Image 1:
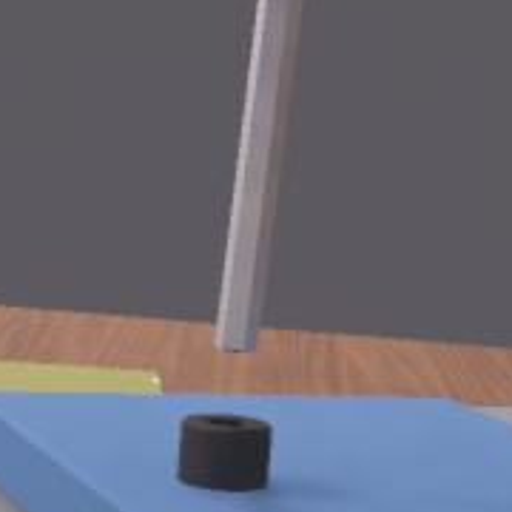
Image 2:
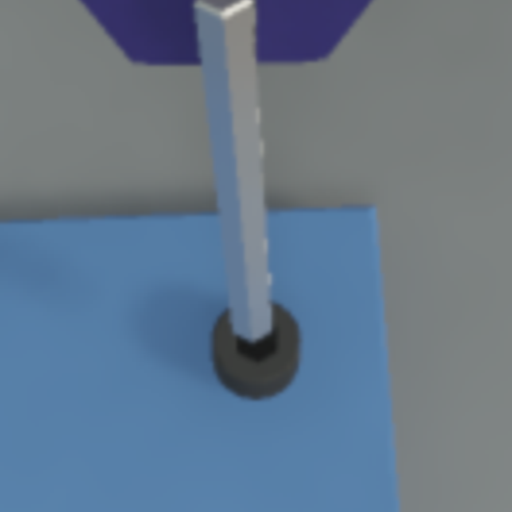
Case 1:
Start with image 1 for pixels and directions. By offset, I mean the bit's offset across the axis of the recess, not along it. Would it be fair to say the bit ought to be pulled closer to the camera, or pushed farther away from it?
pulled
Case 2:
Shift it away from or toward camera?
Toward
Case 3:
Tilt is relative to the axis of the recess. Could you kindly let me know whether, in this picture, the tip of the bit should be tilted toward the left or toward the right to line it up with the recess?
The tip should be tilted toward the right.
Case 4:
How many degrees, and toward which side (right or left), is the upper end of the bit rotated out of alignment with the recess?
3° to the right
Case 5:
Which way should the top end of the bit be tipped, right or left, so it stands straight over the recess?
It should be tipped left.
